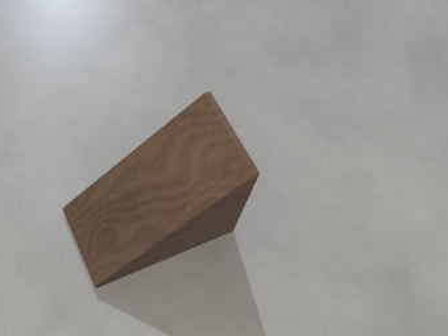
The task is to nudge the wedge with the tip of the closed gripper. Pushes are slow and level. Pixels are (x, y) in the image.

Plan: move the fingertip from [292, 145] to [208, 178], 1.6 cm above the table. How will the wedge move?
It slides along with almost no turn.
